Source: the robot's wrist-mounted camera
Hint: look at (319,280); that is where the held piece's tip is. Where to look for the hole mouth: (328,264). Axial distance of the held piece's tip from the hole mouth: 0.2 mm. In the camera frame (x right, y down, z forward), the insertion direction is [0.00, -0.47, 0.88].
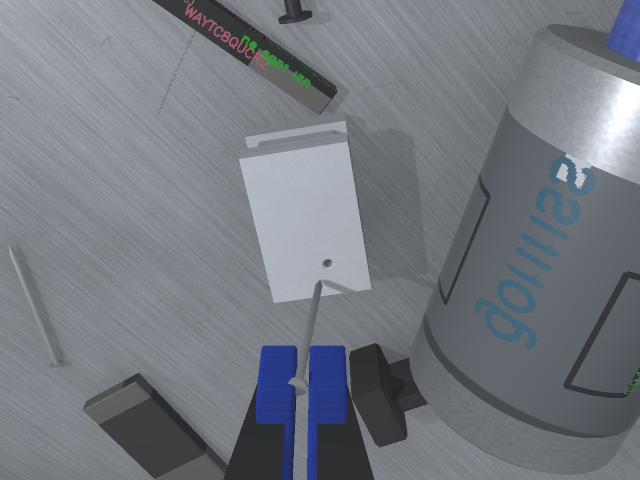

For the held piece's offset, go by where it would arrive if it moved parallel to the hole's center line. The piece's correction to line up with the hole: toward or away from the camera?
Toward
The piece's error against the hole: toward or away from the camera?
Away
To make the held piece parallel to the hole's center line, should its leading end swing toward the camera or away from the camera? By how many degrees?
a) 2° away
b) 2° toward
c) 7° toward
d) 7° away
b
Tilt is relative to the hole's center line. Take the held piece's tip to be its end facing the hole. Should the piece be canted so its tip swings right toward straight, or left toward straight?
Left
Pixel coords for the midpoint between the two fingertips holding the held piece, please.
(303,356)
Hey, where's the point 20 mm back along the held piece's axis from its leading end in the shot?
(311,319)
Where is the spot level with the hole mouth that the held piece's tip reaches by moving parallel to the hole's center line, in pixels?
(319,279)
